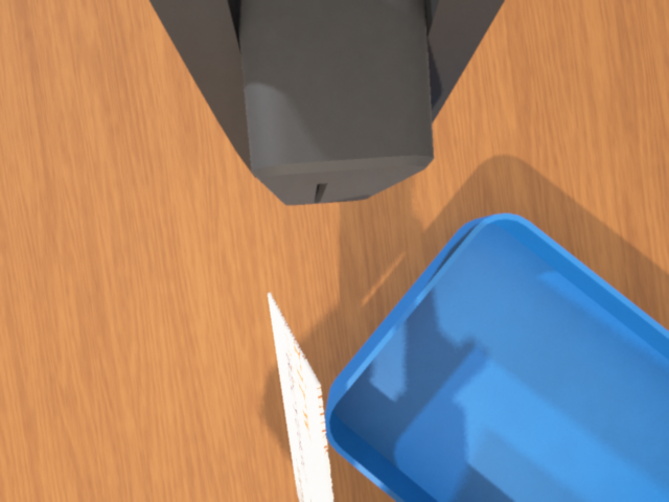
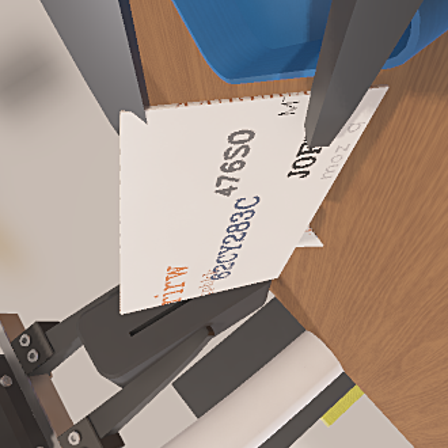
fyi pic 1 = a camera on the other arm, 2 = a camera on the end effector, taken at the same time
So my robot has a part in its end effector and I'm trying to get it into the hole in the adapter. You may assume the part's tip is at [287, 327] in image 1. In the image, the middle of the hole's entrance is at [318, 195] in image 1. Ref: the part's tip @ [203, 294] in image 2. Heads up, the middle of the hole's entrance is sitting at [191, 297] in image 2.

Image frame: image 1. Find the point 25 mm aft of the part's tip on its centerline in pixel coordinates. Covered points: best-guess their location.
[298, 406]
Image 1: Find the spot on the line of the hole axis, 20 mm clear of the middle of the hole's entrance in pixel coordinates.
[325, 271]
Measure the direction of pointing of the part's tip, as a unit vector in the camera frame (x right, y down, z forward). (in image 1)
[-0.09, -0.95, -0.29]
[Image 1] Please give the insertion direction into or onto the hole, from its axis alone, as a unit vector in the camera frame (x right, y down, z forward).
[-0.08, -0.99, -0.06]
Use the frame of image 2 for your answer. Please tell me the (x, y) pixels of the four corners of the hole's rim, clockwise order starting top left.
[129, 332], [246, 260], [249, 264], [132, 336]
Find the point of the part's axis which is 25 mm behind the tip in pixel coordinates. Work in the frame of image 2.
[215, 257]
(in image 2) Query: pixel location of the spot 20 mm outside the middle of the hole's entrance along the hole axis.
[188, 281]
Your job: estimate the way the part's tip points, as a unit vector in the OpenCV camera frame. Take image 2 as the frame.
[-0.21, 0.51, 0.84]
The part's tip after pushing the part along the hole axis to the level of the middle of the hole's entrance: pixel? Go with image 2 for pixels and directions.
[206, 319]
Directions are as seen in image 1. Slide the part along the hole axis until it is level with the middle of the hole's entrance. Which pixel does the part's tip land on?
[276, 198]
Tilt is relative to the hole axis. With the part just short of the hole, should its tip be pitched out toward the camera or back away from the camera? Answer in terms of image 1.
Back away from the camera
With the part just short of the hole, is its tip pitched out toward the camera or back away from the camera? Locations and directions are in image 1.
Out toward the camera
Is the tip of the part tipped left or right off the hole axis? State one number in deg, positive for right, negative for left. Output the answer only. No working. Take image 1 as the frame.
-2
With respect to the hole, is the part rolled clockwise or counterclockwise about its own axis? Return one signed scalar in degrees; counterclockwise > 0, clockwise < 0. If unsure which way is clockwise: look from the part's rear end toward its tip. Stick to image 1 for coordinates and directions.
-15
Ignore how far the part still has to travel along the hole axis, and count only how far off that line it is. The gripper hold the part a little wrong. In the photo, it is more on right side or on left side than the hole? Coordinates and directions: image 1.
Left side
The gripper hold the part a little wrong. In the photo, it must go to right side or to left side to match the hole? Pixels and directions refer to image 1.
Right side
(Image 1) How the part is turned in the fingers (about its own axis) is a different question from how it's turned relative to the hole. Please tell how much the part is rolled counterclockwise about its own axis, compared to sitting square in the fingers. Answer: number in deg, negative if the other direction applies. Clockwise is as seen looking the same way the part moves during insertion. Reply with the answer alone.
14
